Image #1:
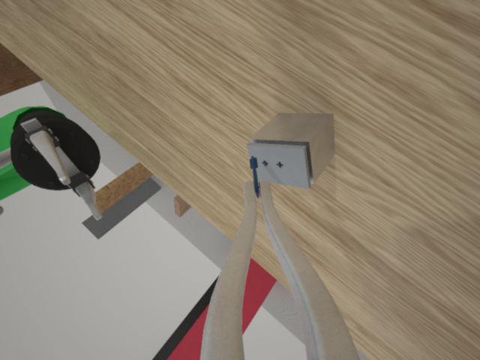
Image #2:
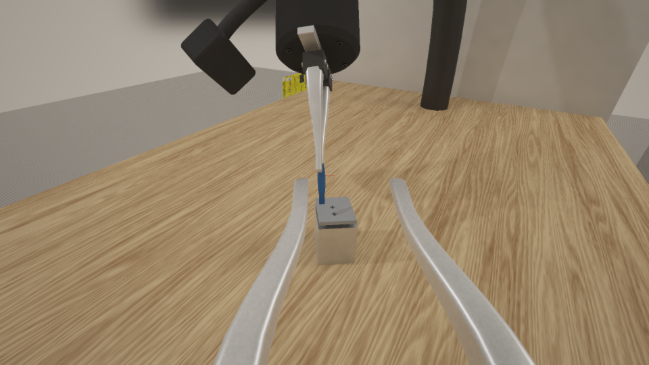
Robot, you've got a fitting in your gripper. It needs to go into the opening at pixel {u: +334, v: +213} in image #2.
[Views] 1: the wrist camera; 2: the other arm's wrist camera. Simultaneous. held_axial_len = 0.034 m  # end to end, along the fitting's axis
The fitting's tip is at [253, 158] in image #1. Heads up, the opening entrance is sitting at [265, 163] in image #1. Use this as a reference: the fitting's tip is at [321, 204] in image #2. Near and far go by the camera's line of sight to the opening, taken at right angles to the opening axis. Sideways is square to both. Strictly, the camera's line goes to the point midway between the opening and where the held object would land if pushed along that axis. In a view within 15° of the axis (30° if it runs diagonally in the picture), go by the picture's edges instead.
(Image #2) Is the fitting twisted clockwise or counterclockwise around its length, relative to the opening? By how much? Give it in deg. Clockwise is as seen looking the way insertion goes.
Can't tell exactly from this view: somewhere between 16° clockwise and 28° counterclockwise. A closer look or another angle would help.

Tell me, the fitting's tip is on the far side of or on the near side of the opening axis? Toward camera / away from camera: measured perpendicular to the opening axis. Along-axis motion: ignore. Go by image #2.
near side

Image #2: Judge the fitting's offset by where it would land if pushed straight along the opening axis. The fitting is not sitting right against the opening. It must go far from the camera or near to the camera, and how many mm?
Far from the camera, by 1.8 mm.

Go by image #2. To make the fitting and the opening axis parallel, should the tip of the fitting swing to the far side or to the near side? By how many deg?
far side, 34°

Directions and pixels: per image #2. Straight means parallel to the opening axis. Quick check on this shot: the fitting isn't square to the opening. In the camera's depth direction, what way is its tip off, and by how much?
Toward the camera, 34°

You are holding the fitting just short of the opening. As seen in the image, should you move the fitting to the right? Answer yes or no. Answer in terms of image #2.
Yes

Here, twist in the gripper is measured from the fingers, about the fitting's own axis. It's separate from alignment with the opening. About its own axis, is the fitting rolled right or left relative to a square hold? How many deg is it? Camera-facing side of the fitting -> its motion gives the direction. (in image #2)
Can't tell exactly from this view: probably between 12° left and 32° right. A closer look or another angle would help.

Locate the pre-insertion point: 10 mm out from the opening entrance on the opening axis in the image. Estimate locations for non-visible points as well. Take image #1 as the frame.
[257, 172]

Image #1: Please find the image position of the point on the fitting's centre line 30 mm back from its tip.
[256, 190]

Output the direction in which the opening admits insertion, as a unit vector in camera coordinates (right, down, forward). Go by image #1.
[0.55, -0.63, 0.55]

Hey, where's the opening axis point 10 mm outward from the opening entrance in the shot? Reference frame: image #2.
[334, 203]

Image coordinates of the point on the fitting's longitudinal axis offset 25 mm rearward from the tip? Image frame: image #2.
[321, 174]

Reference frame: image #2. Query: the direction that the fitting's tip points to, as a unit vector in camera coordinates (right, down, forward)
[0.02, 0.99, -0.14]

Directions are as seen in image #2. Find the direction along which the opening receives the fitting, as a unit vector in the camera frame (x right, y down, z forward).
[-0.01, 0.90, 0.44]

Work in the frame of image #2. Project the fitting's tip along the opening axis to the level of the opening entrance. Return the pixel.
[321, 214]

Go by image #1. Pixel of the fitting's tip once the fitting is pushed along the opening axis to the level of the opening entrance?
[261, 150]

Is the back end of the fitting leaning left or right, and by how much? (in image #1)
Right, 25°

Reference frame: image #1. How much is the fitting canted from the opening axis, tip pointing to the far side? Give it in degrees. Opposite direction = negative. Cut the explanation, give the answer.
24

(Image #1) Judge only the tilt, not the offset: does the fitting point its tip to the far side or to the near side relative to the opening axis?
far side
